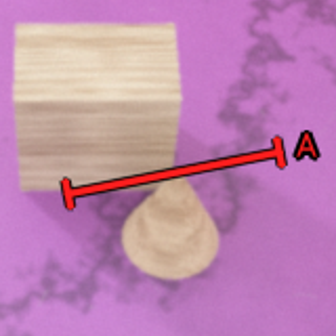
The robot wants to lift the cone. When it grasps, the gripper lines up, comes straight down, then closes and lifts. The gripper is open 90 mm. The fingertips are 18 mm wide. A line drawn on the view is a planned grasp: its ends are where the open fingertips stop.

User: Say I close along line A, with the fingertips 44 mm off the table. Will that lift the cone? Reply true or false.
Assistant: true
